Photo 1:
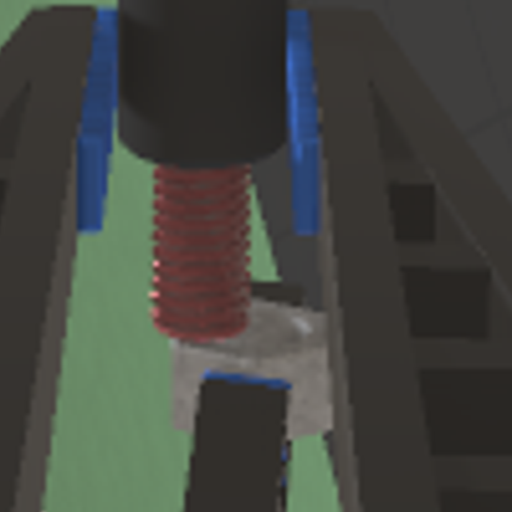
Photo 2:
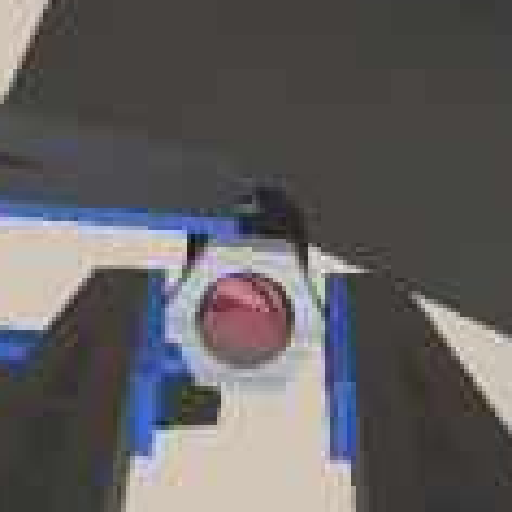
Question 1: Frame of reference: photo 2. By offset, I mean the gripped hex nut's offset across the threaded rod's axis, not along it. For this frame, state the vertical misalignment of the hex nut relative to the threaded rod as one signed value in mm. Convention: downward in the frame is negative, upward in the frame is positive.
+3 mm
